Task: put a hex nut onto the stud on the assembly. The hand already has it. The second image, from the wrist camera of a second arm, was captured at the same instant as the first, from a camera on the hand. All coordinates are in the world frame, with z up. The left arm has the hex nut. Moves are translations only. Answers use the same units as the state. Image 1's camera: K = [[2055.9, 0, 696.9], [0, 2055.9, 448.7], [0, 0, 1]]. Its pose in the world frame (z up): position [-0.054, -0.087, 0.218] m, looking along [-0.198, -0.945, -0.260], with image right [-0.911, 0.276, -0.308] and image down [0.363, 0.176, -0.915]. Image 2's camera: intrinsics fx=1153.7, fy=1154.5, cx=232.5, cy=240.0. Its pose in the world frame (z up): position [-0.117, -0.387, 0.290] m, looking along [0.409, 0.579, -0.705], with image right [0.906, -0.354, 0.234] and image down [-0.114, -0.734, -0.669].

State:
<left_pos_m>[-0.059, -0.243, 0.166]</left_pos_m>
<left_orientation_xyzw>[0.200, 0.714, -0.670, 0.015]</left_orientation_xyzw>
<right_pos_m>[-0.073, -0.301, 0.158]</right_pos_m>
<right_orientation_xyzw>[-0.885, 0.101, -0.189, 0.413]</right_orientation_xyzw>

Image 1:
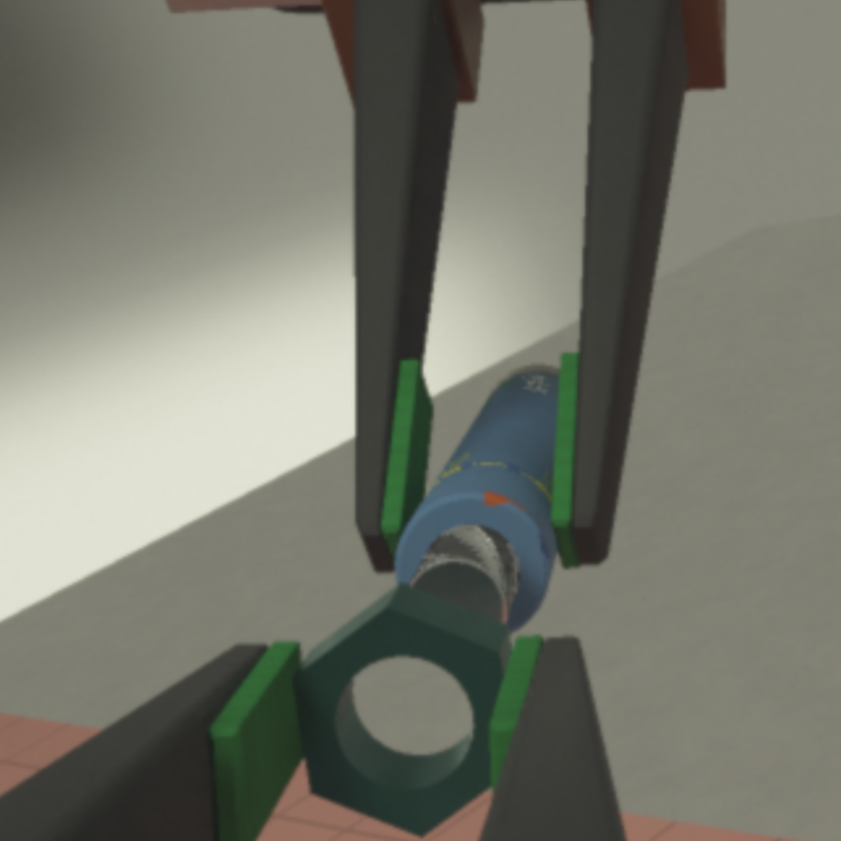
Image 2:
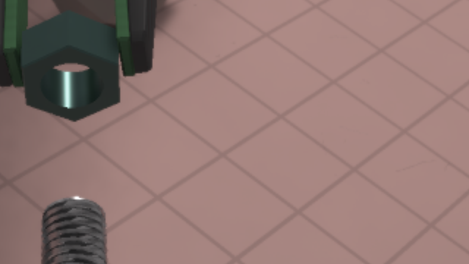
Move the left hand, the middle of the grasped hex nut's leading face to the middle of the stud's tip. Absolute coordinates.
[-0.066, -0.269, 0.163]
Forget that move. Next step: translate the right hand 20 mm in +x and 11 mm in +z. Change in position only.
[0.020, 0.000, 0.011]
